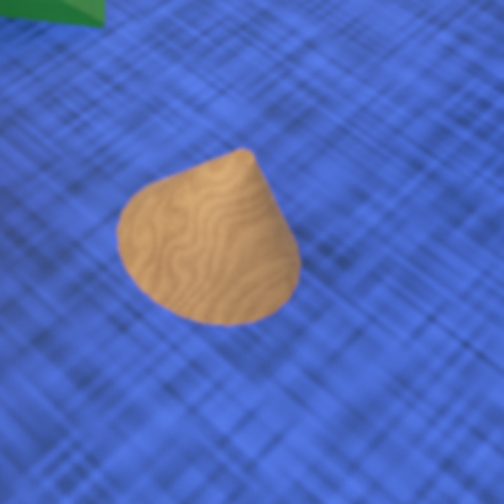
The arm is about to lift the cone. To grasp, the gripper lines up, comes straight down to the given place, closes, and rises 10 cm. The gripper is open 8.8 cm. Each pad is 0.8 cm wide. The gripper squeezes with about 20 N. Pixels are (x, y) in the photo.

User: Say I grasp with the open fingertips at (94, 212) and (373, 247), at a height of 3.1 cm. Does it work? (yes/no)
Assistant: no
